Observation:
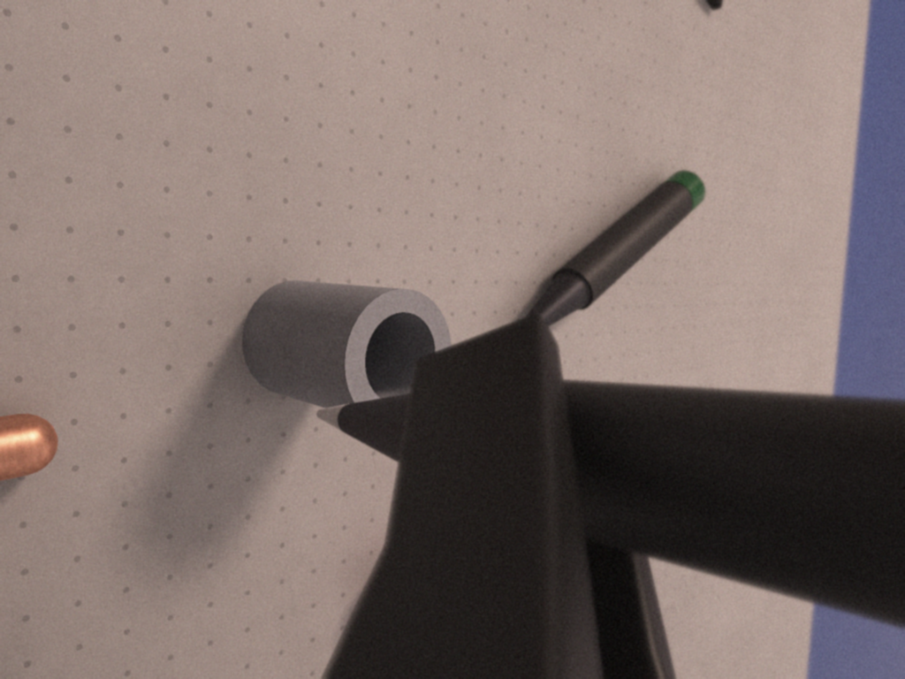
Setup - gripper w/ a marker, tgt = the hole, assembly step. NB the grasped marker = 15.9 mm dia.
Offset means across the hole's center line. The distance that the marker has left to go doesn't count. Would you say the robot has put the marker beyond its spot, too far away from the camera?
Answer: No
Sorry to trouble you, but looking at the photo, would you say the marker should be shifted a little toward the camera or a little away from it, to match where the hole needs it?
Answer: away
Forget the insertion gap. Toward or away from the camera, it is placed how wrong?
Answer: Too much toward the camera
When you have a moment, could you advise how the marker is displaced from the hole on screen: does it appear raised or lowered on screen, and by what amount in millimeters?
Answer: Lowered, 13.2 mm
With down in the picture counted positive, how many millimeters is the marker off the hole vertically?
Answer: 13.2 mm
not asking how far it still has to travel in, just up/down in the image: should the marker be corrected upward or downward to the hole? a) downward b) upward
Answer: b
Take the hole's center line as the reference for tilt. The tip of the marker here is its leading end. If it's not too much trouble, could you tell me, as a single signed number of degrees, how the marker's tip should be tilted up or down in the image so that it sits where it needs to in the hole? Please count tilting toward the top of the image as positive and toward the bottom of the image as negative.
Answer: +4.4°
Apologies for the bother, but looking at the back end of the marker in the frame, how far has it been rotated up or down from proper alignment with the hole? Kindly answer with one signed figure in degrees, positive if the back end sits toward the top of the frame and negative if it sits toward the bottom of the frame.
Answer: +4.4°
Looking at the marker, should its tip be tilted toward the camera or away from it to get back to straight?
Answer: toward
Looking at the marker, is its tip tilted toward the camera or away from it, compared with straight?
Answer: away
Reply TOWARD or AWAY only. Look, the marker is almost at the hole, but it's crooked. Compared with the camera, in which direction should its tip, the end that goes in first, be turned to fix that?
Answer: TOWARD
